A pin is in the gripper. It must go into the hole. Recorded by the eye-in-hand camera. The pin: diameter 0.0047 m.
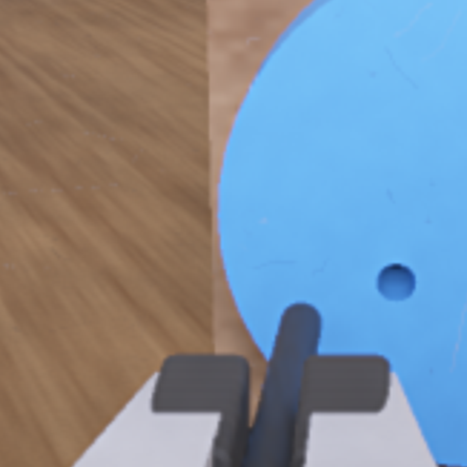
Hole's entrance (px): (396, 282)
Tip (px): (301, 322)
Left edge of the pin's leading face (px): (280, 320)
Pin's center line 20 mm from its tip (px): (283, 403)
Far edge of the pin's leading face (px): (299, 342)
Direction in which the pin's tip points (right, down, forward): [0.03, -0.16, 0.99]
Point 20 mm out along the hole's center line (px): (396, 346)
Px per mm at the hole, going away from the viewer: 7.4
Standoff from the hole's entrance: 2.49 cm
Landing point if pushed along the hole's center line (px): (314, 245)
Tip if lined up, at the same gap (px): (396, 365)
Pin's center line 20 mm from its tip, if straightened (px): (287, 404)
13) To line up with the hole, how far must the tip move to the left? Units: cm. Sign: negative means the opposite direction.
-1.08
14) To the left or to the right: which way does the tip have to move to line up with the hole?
Right
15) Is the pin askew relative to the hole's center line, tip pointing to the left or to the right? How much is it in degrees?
1 degree right
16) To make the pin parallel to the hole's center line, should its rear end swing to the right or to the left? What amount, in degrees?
1 degree right
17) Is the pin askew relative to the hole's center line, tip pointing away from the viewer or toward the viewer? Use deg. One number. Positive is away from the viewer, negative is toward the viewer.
0
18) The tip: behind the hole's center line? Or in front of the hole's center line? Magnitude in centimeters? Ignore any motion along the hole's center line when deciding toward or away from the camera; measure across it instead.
0.41 cm in front
